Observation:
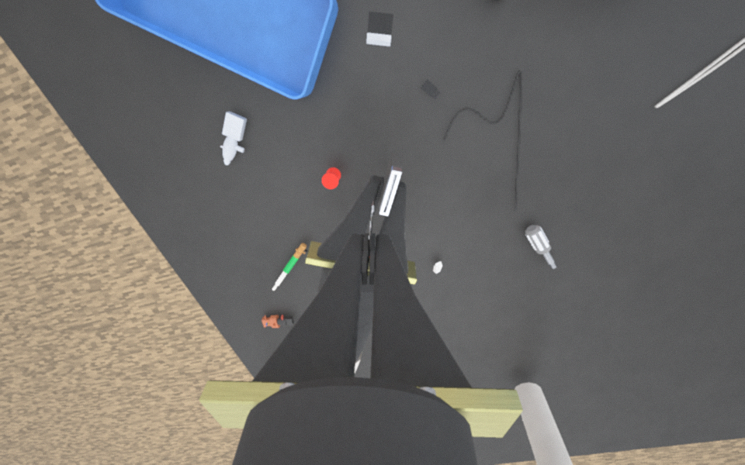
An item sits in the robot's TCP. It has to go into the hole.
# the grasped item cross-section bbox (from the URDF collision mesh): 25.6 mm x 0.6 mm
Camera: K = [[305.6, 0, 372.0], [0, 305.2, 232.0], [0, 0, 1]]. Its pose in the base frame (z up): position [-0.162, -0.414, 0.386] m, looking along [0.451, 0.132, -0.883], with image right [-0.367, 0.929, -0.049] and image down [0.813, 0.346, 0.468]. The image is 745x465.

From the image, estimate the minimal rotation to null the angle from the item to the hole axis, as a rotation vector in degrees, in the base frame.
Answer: [0, 3, 0]

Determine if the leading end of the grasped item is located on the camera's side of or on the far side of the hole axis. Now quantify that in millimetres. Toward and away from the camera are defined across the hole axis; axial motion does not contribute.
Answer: far side, 1.8 mm

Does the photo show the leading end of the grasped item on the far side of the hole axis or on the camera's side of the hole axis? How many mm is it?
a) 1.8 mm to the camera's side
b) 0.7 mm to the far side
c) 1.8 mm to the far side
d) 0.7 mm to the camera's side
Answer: c

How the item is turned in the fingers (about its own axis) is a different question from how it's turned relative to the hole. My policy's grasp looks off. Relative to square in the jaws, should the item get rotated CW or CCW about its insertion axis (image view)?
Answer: CCW

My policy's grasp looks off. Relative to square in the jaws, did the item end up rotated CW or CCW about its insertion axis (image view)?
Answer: CW

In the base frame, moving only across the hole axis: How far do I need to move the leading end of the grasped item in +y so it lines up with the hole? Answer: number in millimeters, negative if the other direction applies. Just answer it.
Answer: 8.8

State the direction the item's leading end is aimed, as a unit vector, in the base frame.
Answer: [-0.14, -0.08, -0.99]

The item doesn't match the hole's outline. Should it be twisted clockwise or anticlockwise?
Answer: clockwise

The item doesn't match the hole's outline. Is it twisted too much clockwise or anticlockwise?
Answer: anticlockwise

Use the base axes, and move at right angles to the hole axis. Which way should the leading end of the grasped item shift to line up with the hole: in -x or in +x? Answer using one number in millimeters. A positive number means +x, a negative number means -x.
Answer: -5.3

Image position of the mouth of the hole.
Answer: [390, 194]

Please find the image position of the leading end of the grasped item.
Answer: [370, 222]

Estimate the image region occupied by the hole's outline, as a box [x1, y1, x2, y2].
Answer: [383, 174, 397, 212]

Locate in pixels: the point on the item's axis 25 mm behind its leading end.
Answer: [369, 253]

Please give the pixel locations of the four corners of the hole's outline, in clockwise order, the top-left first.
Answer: [394, 174], [397, 175], [385, 212], [383, 212]

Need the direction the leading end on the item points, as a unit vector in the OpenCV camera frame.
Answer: [0.02, -0.60, 0.80]

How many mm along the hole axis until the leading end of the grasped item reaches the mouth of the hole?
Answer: 24.0 mm

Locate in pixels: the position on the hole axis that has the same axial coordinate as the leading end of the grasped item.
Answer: [390, 219]

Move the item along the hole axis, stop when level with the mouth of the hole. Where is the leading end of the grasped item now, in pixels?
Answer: [372, 197]

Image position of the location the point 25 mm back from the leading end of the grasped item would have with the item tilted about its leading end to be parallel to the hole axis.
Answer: [368, 255]

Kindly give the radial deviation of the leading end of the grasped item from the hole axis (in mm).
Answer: 10.3 mm
